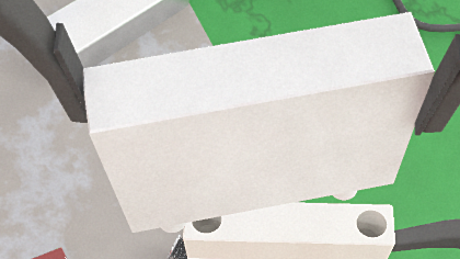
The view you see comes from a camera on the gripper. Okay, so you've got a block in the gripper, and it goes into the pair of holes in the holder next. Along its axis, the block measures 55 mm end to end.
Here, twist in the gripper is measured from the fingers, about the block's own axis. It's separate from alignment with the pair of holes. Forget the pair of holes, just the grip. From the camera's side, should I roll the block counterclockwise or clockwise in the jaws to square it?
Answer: clockwise
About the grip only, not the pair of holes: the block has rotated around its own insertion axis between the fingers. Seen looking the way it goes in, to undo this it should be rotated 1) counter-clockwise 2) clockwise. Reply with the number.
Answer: 2
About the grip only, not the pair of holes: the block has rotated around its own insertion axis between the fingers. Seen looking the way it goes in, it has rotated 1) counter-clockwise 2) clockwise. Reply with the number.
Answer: 1
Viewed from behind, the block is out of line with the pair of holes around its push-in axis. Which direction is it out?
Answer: Counterclockwise
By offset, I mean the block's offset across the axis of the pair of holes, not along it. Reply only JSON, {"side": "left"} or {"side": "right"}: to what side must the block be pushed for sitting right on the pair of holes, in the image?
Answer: {"side": "right"}
